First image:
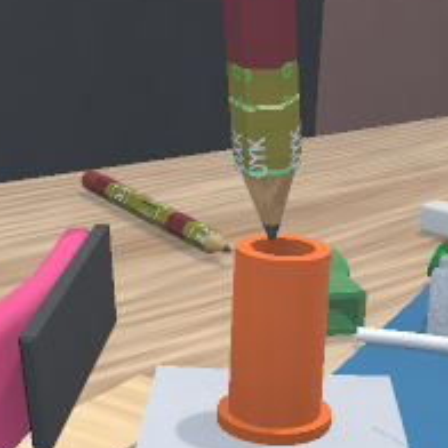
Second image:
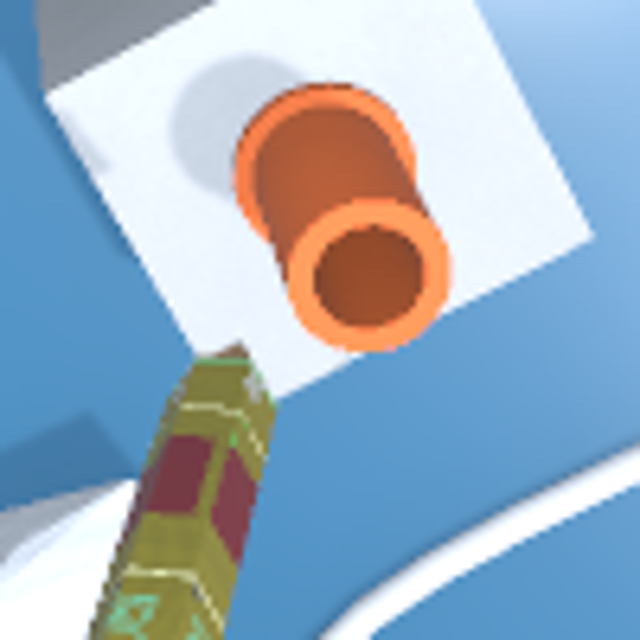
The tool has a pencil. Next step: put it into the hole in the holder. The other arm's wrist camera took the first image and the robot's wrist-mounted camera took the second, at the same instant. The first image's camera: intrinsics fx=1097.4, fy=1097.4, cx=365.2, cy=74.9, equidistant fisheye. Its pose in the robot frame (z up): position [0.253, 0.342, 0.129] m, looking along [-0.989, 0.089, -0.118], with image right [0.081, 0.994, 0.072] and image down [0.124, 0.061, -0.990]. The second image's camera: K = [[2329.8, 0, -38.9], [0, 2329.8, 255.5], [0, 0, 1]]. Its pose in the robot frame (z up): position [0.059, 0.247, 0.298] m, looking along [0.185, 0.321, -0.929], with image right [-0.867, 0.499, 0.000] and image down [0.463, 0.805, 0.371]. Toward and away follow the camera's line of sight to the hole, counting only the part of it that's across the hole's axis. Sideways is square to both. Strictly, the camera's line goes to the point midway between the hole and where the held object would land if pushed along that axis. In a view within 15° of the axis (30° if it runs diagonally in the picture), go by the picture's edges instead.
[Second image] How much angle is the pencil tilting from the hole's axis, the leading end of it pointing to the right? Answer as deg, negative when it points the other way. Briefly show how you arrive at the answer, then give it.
Leading end at (239, 346)
50 mm back along its center line: (167, 592)
If it were straight, that would be at (306, 596)
The difference has a component of 130.8 px to the left
At about 12.23 px/mm, that's 130.8 / 12.23 = 10.7 mm
Its tail end leans asin(10.7 / 50) = 12° that way, so its leading end points to the right
Answer: 12

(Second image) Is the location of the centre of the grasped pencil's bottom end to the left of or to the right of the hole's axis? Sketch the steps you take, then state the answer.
Leading end at (239, 346), hole at (369, 277)
Gap along the axis ≈ 5.4 mm
Pushed straight in, it lands at (233, 325)
Its miss has a component of 144.4 px to the left
Scale that way ≈ 9.78 px/mm
Offset = 144.4 / 9.78 = 14.8 mm
Answer: left

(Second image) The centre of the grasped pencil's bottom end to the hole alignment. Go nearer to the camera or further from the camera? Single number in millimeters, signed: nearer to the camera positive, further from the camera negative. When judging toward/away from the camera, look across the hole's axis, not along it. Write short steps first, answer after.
The second image: leading end at (239, 346), hole at (369, 277)
The first image: leading end at (272, 239), hole at (283, 246)
Let g be the gap along the axis, d the offset away from the second image's camera, and s the offset to the right in the second image
s ≈ -14.8 mm
In the second image it looks 1.4 mm out along the axis: 0.41 g + 0.91 d + 0.07 s = 1.4
In the first image it looks 1.1 mm out along the axis: 0.96 g - 0.04 d + 0.27 s = 1.1
Solving: g = 5.3 mm, d = 0.3 mm
Answer: 0.3
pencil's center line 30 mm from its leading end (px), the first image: (262, 61)
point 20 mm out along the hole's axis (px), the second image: (403, 357)
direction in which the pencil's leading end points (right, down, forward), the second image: [0.23, -0.37, 0.90]
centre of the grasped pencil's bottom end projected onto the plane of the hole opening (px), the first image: (270, 271)
